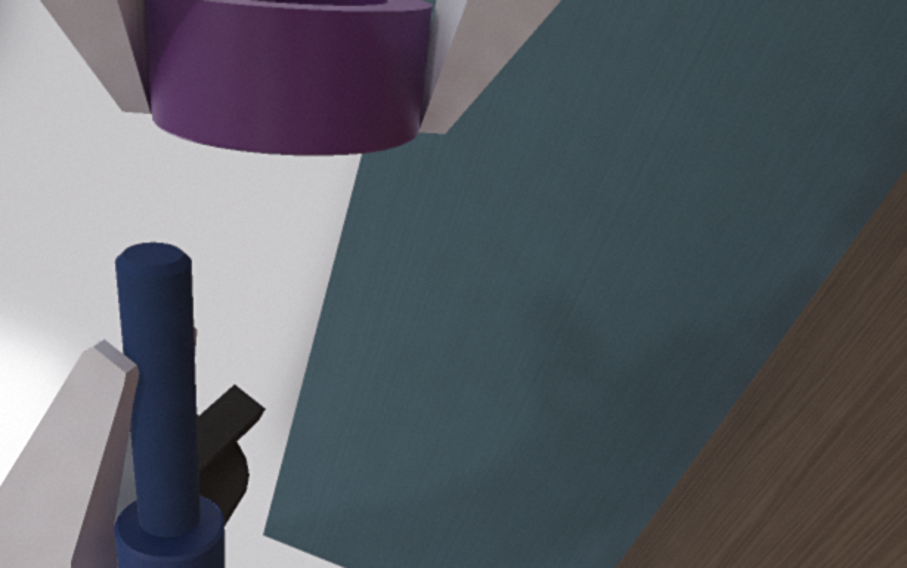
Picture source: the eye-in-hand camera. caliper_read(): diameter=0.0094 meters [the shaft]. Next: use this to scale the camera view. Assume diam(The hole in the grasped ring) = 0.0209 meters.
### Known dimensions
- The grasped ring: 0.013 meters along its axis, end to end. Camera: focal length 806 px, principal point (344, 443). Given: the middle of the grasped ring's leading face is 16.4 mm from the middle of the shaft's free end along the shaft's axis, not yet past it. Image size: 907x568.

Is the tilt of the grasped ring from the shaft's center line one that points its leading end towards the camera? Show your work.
If it were straight, the grasped ring would be seen about 76° from end-on
It's seen about 78° from end-on
Its rear end leans 78 - 76 = 2° away from the camera, so its leading end points towards the camera
Final answer: yes

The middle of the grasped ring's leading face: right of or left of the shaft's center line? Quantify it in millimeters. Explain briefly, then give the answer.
Leading end at (287, 123), shaft at (153, 253)
Gap along the axis ≈ 16.4 mm
Pushed straight on, it lands at (282, 259)
Its miss has a component of 129.1 px right
Scale that way ≈ 8.08 px/mm
Offset = 129.1 / 8.08 = 16.0 mm
Final answer: right, 16.0 mm
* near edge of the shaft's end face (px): (151, 265)
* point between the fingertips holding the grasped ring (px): (287, 102)
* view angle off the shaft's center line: 67°
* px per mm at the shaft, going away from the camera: 3.2
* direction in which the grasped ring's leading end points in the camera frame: [-0.06, 0.84, 0.54]
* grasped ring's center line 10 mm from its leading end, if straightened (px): (290, 26)
